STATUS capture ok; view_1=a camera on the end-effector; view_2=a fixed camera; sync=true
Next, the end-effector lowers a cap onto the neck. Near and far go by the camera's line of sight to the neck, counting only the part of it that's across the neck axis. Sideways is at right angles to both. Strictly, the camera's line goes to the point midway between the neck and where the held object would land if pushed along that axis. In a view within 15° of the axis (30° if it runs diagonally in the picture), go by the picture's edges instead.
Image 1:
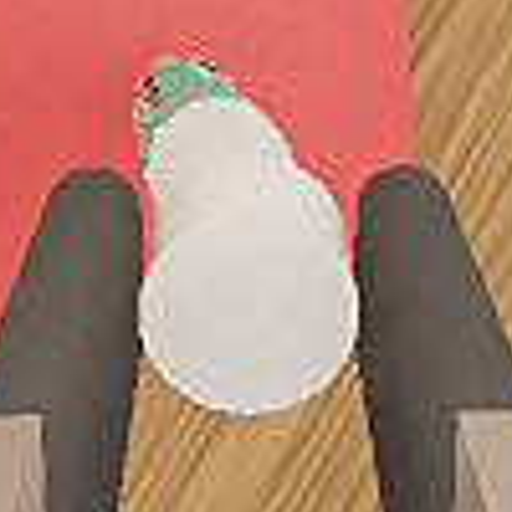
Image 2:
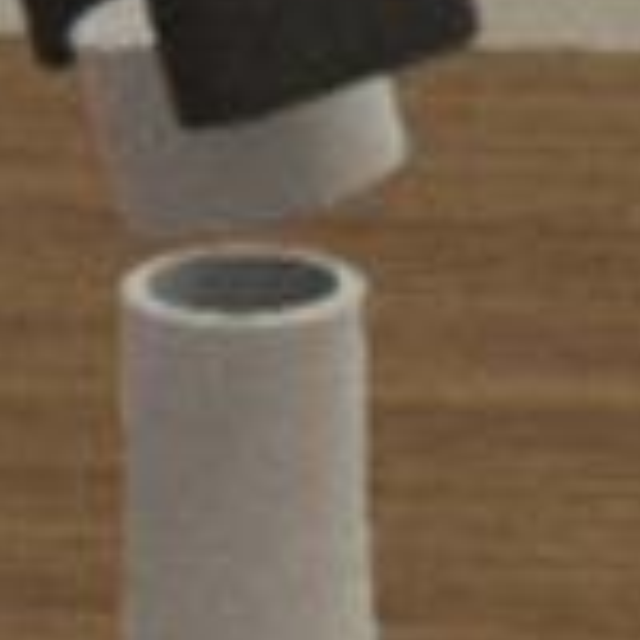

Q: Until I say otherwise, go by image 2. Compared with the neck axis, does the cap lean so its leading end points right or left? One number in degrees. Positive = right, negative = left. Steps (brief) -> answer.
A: Leading end at [264, 186]
10 mm back along its center line: [229, 54]
If it were straight, that would be at [262, 51]
The difference has a component of 33.0 px left
At about 14.15 px/mm, that's 33.0 / 14.15 = 2.3 mm
Its tail end leans asin(2.3 / 10) = 13° that way, so its leading end points right
Answer: +13

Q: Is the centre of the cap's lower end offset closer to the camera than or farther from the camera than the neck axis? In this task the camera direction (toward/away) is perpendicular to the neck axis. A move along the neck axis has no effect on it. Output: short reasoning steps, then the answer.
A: Image 2: leading end at [264, 186], neck at [241, 283]
Image 1: leading end at [248, 246], neck at [266, 258]
Let g be the gap along the axis, d the offset away from image 2's camera, and s the offset to the right in image 2
s ≈ 1.8 mm
In image 2 it looks 6.8 mm out along the axis: 0.95 g + 0.32 d = 6.8
In image 1 it looks -2.0 mm out along the axis: 0.29 g - 0.72 d - 0.63 s = -2.0
Solving: g = 5.9 mm, d = 3.6 mm
Answer: Farther
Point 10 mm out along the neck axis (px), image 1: [280, 283]
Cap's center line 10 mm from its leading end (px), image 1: [248, 292]
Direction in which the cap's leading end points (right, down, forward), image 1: [-0.01, -0.20, 0.98]
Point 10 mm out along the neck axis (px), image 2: [239, 148]
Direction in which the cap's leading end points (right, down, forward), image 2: [0.24, 0.95, 0.19]
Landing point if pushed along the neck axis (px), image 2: [265, 266]
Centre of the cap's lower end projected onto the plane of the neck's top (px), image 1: [241, 233]

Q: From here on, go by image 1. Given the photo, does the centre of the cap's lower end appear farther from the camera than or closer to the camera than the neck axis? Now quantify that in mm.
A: 3.9 mm closer

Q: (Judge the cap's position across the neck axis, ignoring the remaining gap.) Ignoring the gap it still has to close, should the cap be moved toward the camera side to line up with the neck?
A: No
